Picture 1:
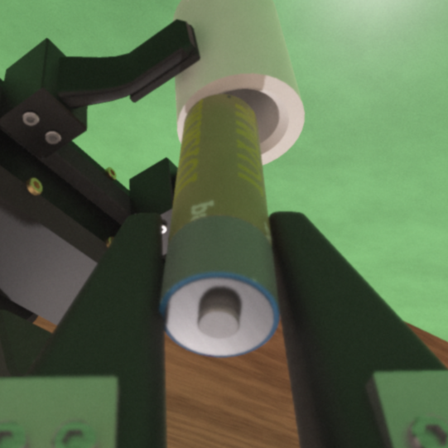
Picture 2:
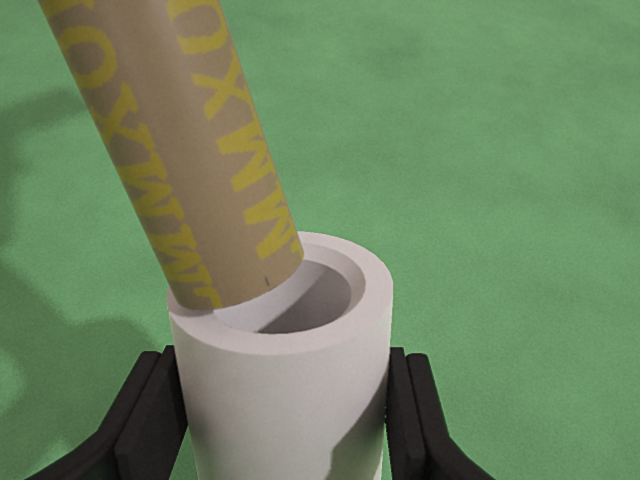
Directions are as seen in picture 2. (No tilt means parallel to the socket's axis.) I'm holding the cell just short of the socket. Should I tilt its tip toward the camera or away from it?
Away from the camera.
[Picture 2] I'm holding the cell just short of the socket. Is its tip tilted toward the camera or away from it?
Toward the camera.
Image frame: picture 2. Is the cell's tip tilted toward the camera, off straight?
Yes.
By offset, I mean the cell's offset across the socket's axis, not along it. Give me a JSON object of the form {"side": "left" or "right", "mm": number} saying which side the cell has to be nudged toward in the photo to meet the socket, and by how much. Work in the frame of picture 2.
{"side": "right", "mm": 5.5}
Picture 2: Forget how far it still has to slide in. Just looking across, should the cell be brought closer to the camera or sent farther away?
farther away
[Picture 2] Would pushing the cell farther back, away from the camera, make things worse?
No
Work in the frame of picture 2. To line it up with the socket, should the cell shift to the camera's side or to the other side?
the other side
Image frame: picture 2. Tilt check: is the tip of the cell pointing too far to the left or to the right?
right
